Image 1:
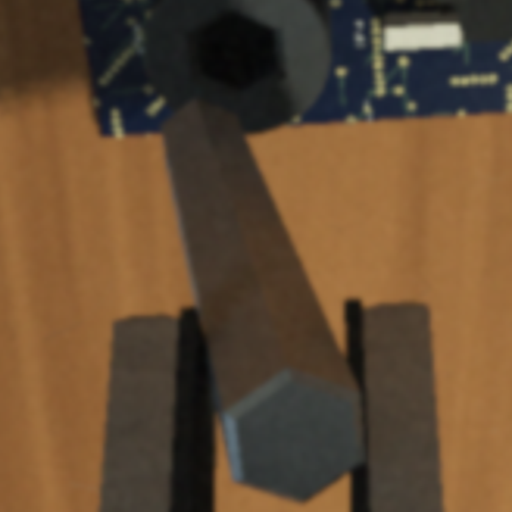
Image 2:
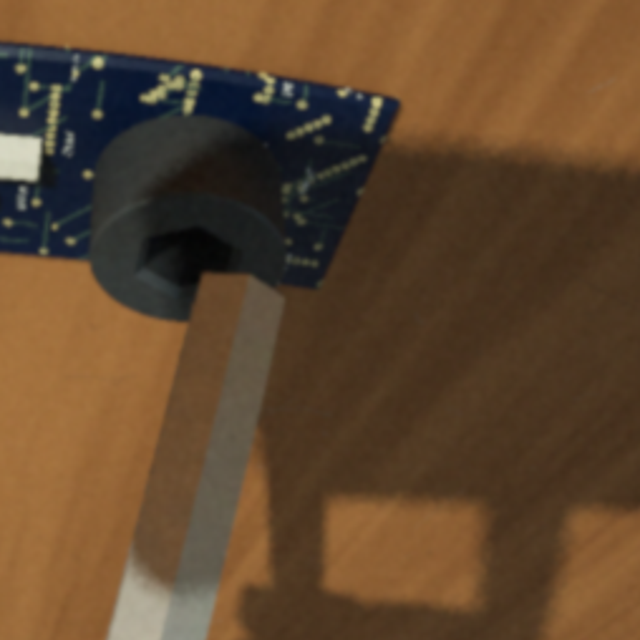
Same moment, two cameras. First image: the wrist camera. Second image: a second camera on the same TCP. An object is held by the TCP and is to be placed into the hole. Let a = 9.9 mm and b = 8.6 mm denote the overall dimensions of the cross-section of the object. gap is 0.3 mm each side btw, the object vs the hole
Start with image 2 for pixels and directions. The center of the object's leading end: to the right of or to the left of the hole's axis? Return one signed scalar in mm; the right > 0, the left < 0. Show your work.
Tip at (240, 291), hole at (188, 263)
Gap along the axis ≈ 8.5 mm
Pushed straight in, it lands at (237, 232)
Its miss has a component of 50.6 px to the right
Scale that way ≈ 9.23 px/mm
Offset = 50.6 / 9.23 = 5.5 mm
Final answer: 5.5

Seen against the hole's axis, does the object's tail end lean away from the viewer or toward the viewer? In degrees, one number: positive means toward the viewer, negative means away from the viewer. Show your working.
If it were straight, the object would be seen about 50° from end-on
It's seen about 61° from end-on
Its tail end leans 61 - 50 = 11° away from the viewer, so its tip points toward the viewer
Final answer: -11

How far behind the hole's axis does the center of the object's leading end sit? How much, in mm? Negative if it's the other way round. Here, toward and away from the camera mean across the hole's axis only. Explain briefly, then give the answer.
Image 2: tip at (240, 291), hole at (188, 263)
Image 1: tip at (200, 139), hole at (236, 55)
Let g be the gap along the axis, d the offset away from image 2's camera, and s the offset to the right in image 2
s ≈ 5.5 mm
In image 2 it looks 2.9 mm out along the axis: 0.75 g + 0.67 d - 0.02 s = 2.9
In image 1 it looks 10.0 mm out along the axis: 0.44 g - 0.81 d + 0.39 s = 10.0
Solving: g = 8.5 mm, d = -5.1 mm
Final answer: -5.1

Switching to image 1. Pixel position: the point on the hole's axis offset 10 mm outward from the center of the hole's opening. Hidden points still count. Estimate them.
(231, 94)

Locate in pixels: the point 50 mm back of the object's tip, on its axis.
(250, 297)

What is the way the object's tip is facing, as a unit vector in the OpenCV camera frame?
[-0.13, -0.24, 0.96]

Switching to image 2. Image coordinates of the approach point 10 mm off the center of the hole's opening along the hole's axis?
(188, 333)

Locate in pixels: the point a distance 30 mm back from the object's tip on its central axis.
(173, 564)

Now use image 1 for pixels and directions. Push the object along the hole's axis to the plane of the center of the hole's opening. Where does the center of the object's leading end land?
(206, 104)

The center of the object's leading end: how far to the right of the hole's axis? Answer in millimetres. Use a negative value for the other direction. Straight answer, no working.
-2.6

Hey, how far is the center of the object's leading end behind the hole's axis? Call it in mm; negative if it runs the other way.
7.0

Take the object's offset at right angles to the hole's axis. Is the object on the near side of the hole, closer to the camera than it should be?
No
